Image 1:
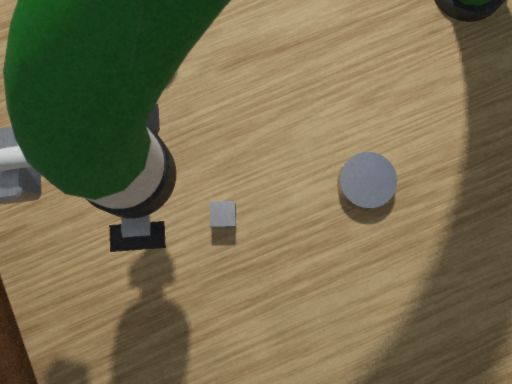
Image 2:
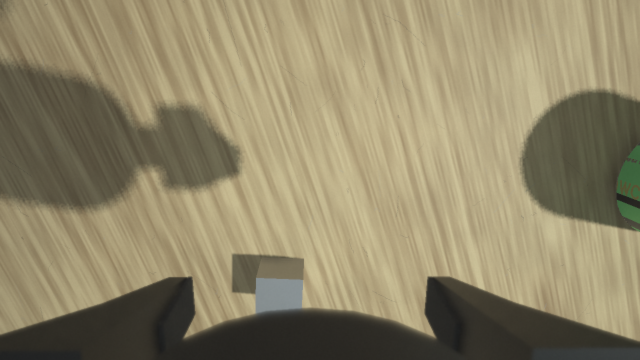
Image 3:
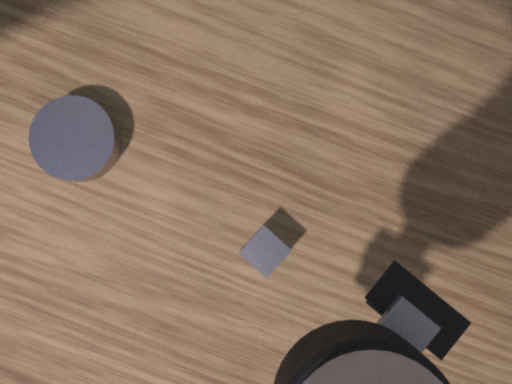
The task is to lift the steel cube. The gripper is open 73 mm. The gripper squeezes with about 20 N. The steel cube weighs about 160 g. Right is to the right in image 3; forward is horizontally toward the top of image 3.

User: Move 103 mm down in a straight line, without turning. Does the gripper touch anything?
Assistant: No.
